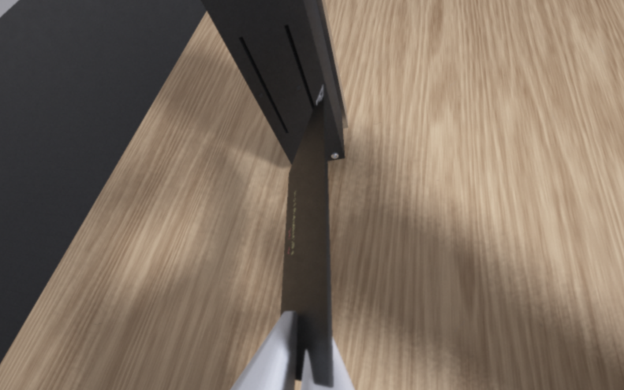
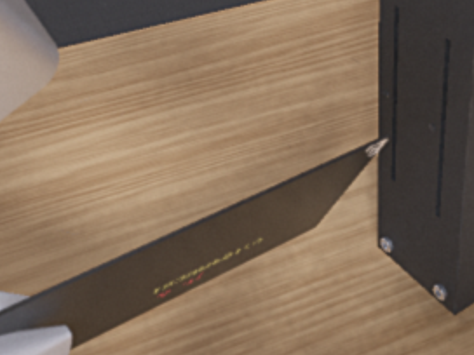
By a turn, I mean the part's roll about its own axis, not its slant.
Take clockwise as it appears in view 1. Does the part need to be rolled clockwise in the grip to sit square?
no
